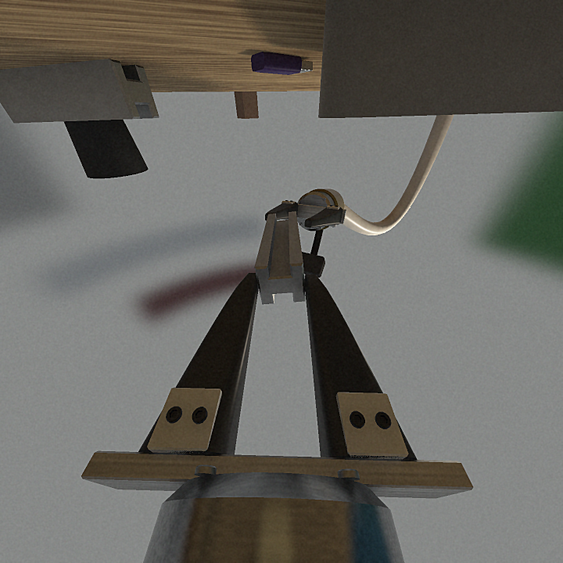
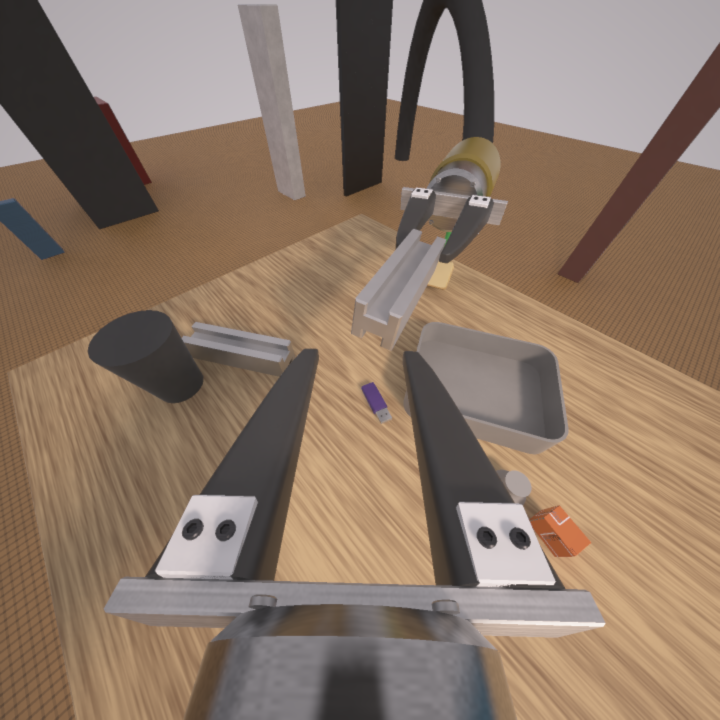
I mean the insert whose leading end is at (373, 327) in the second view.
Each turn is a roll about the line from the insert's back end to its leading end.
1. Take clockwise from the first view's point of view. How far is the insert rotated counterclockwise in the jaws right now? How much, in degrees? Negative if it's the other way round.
7
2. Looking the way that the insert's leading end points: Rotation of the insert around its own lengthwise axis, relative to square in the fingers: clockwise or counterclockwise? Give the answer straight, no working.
Counterclockwise
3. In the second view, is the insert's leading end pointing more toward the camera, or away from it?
Toward
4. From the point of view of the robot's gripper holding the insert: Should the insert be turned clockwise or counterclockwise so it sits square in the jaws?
Clockwise
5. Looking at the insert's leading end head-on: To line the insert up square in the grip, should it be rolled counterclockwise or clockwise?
Counterclockwise
